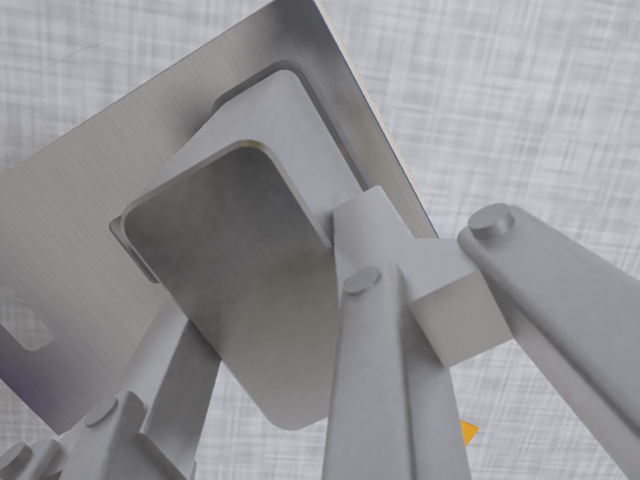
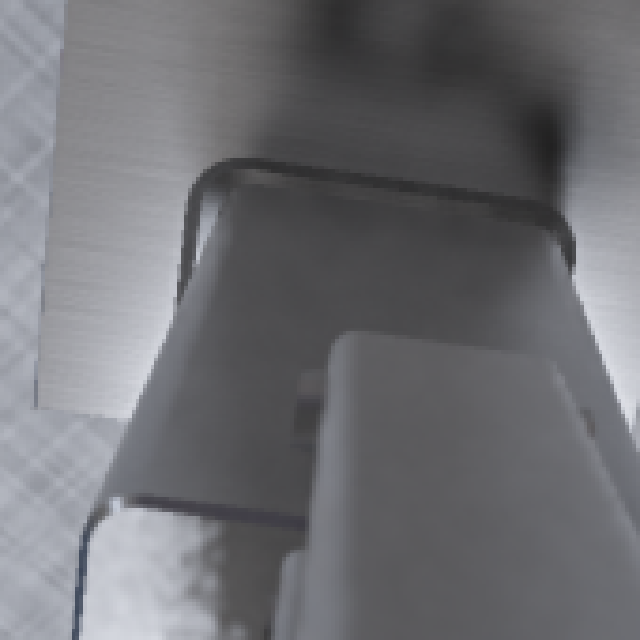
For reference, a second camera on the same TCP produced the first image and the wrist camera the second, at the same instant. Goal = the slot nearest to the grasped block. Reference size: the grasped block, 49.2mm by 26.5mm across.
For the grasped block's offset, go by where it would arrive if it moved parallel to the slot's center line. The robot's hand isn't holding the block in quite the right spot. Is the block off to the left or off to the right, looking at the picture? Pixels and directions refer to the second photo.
It's off to the right.

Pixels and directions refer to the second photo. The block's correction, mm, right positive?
-1.3 mm

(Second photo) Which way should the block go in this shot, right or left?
It should go left.
